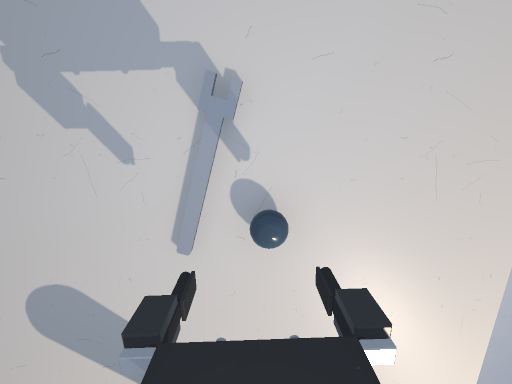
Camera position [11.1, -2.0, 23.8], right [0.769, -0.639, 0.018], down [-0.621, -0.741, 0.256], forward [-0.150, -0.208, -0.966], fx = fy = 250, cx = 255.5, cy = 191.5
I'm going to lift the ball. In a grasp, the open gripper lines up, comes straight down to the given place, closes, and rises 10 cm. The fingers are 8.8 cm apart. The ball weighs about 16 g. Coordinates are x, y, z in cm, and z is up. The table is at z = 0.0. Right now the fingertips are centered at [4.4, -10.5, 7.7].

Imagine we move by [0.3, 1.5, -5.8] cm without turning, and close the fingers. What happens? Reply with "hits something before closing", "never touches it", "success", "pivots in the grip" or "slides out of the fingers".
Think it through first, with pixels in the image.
Open fingertips: [200, 230] and [293, 227]
Their height above the table: 1.9 cm
Way in: clear.
The fingers overlap it by 1.8 cm from their tips.
Width at the pads: 3.6 cm
Once gripped, the pads press on it head-on.
Weight: about 16 g
Center of mass: [269, 228], 0.1 cm horizontally from the middle of where it's gripped
The pads can hold that.
Answer: success
